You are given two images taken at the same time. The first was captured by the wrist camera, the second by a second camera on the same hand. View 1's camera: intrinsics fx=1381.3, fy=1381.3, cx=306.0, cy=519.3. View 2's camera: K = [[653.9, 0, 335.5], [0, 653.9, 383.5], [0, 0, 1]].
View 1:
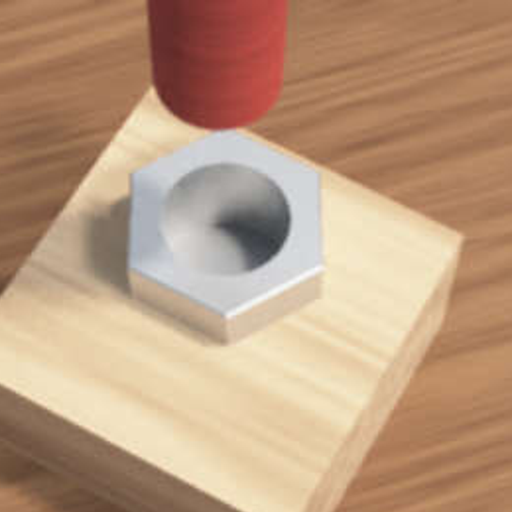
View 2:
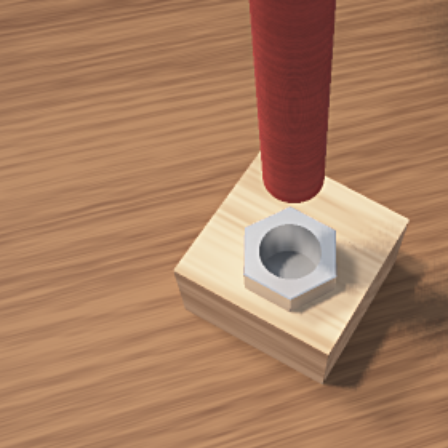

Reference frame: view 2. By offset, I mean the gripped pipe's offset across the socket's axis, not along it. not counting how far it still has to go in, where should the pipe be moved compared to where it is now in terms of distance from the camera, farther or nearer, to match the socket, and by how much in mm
nearer, 1.8 mm
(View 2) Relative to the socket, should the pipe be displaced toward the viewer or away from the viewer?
Toward the viewer
